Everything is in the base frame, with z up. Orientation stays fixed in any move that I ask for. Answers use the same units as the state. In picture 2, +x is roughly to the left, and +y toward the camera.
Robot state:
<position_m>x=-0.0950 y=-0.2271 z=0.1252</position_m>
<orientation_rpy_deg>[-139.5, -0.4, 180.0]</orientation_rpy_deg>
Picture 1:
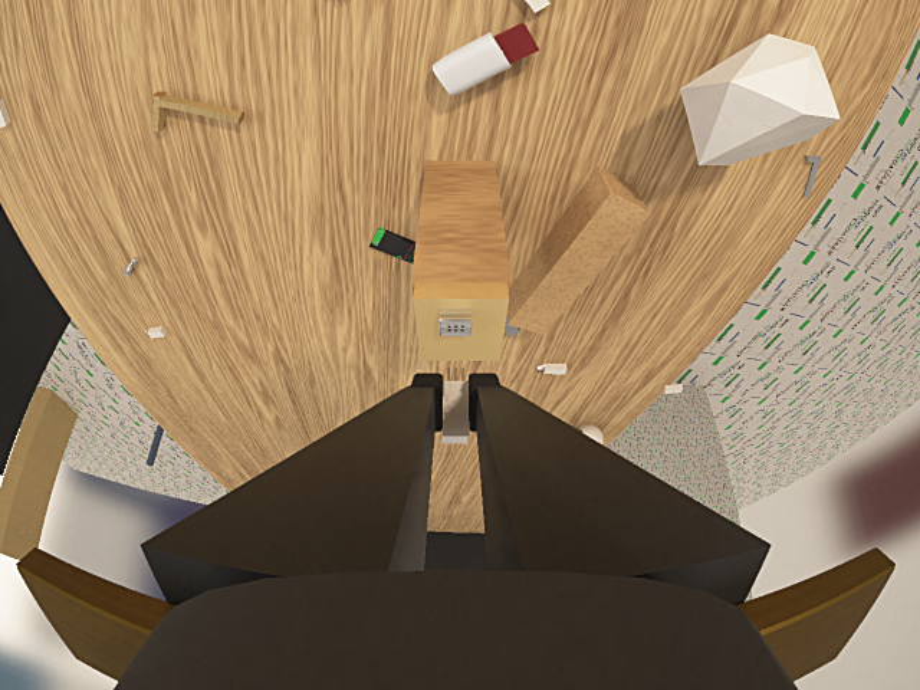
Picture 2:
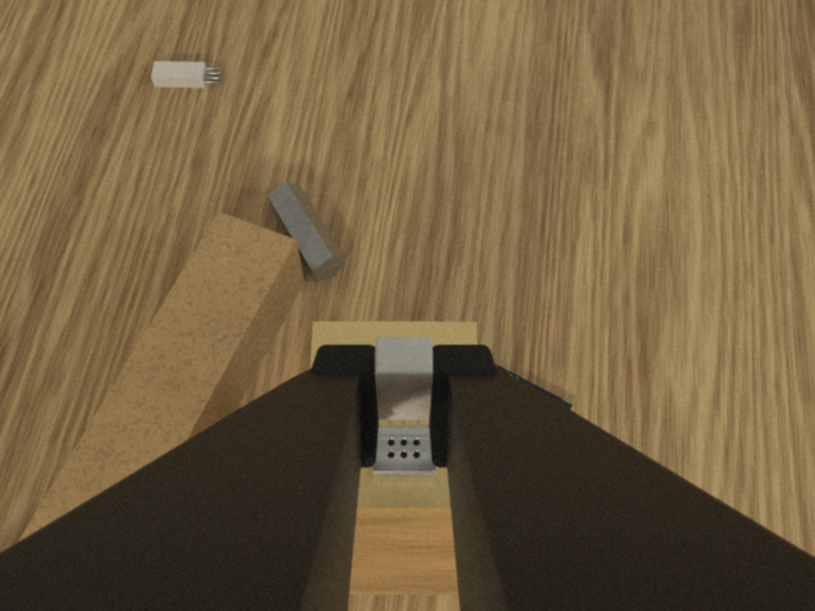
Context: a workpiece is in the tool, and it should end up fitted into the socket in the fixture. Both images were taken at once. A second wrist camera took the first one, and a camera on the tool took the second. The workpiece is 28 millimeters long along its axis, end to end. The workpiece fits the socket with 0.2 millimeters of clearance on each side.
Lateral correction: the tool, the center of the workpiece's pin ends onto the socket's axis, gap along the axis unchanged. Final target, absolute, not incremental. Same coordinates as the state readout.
x=-0.0951 y=-0.2270 z=0.1252

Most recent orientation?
[-139.5, -0.4, 180.0]
